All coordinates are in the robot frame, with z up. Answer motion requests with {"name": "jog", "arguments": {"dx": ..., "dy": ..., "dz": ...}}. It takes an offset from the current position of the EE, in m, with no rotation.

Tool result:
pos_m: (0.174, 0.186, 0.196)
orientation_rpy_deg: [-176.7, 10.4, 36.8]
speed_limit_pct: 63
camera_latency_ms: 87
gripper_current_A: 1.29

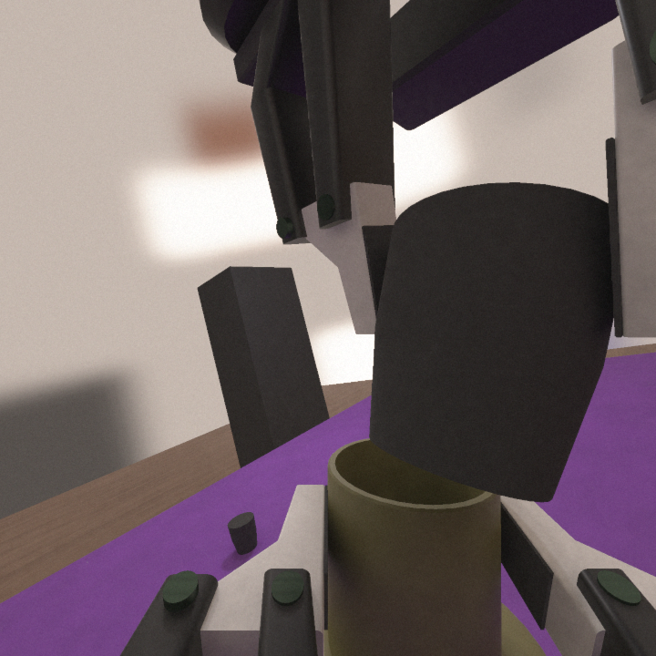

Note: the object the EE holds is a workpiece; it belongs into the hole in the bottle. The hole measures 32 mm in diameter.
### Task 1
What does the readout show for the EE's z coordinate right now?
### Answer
0.196
